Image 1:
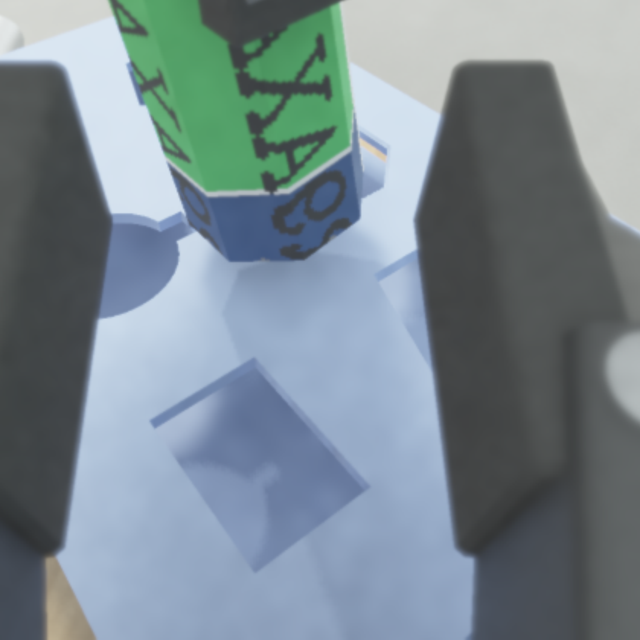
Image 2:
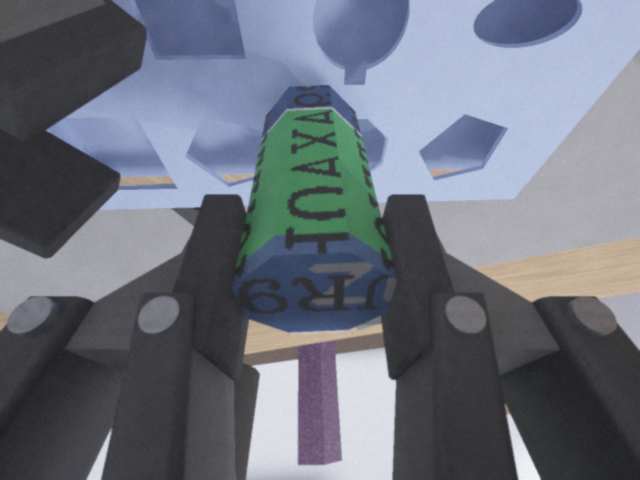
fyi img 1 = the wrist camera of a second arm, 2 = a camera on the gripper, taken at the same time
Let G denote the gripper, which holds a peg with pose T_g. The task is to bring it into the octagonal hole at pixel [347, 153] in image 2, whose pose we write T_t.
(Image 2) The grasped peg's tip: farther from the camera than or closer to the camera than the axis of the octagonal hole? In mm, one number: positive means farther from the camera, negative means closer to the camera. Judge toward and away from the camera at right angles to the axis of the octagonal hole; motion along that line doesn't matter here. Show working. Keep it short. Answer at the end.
Image 2: leading end at (311, 131), octagonal hole at (347, 153)
Image 1: leading end at (277, 196), octagonal hole at (310, 161)
Let g be the gap along the axis, d the offset away from image 2's camera, and s the offset to the right in image 2
s ≈ -10.3 mm
In image 2 it looks -7.5 mm out along the axis: 0.65 g + 0.76 d + 0.06 s = -7.5
In image 1 it looks -4.9 mm across the axis (right is positive): 0.74 d - 0.67 s = -4.9
Solving: g = 8.1 mm, d = -15.9 mm
=> -15.9

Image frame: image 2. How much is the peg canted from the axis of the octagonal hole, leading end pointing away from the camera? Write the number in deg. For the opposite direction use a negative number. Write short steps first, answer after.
If it were straight, the peg would be seen about 36° from end-on
It's seen about 28° from end-on
Its back end leans 36 - 28 = 8° closer to the camera, so its leading end points farther from the camera
=> 8
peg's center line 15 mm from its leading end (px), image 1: (257, 114)
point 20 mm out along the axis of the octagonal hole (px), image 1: (305, 55)
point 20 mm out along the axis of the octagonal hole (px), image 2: (353, 197)
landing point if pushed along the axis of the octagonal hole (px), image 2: (311, 114)
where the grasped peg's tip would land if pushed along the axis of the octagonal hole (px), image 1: (280, 237)

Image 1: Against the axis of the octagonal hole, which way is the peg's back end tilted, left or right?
left

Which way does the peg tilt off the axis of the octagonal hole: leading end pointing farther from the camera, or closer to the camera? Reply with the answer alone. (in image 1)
farther

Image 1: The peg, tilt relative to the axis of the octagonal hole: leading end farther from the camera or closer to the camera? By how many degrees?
5° farther
